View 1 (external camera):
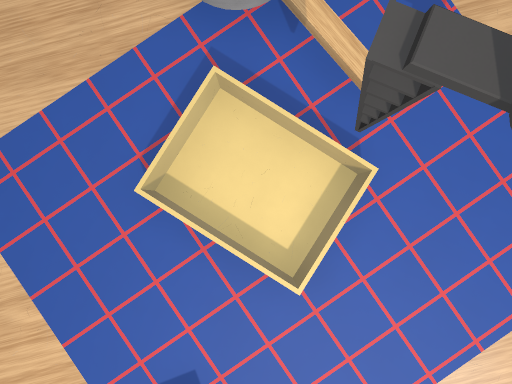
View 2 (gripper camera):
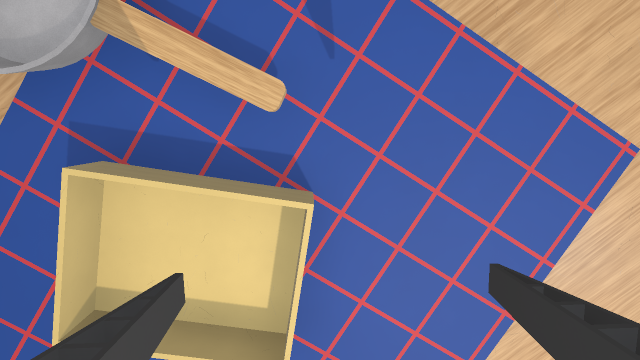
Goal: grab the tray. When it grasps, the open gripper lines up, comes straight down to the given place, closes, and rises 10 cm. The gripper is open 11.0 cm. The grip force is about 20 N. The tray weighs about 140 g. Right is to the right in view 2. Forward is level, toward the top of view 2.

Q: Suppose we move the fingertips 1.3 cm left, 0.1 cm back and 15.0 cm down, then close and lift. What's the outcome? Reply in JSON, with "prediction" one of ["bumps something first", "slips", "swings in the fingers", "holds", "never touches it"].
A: {"prediction": "holds"}
